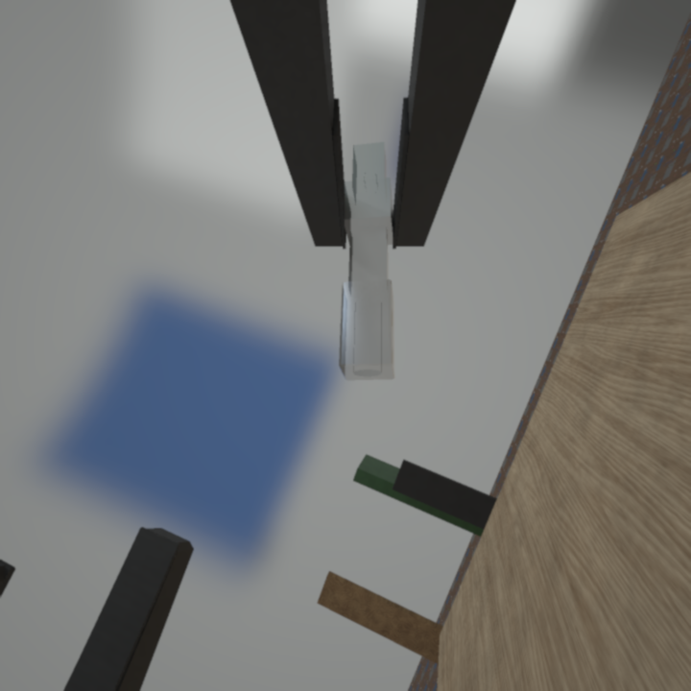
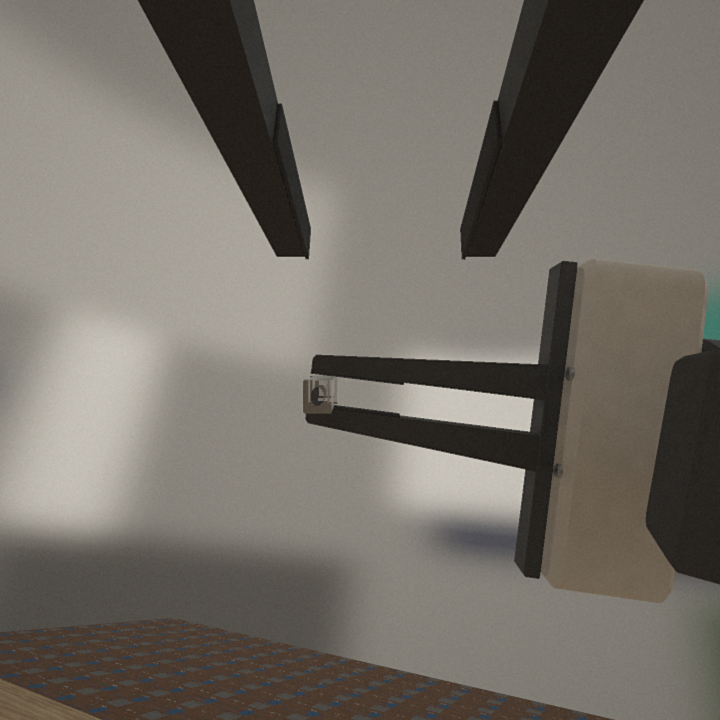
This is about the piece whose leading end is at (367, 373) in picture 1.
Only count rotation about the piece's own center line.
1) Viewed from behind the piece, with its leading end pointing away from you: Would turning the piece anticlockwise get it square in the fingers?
yes
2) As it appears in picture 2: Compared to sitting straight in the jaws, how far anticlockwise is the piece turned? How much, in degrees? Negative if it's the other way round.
7
